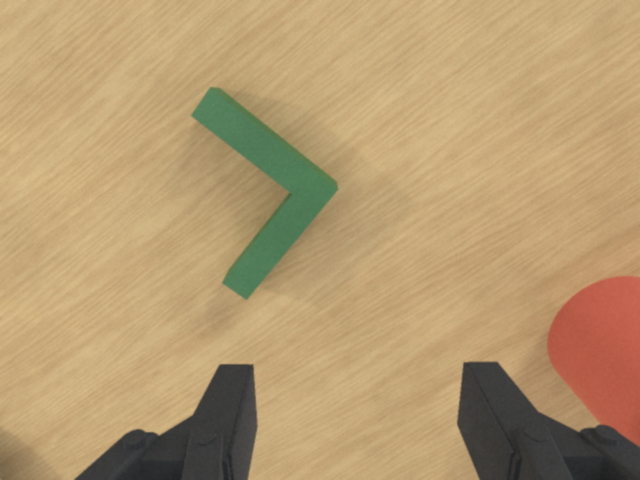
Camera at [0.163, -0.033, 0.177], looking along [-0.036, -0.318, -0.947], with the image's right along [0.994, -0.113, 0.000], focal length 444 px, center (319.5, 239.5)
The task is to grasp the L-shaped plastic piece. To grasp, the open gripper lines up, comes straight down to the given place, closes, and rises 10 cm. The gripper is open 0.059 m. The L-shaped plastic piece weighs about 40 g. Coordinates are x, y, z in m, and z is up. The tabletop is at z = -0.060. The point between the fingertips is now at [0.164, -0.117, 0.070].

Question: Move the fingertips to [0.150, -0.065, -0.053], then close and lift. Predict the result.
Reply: A finger hits the L-shaped plastic piece on the way in.

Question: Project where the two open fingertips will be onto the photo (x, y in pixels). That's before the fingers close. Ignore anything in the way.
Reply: [245, 157] and [359, 156]

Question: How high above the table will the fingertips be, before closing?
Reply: 0.007 m

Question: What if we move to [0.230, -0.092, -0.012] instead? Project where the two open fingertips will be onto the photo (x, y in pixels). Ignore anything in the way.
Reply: [419, 211] and [553, 210]

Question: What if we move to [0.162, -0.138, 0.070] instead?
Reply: [258, 453] and [451, 451]

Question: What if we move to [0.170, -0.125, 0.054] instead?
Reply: [282, 383] and [462, 381]

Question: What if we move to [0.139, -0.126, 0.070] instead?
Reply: [177, 428] and [375, 426]

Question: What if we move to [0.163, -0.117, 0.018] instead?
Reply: [270, 311] and [417, 309]

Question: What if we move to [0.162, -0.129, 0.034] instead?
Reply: [268, 358] and [425, 356]

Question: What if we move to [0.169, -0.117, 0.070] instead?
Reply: [270, 394] and [474, 392]
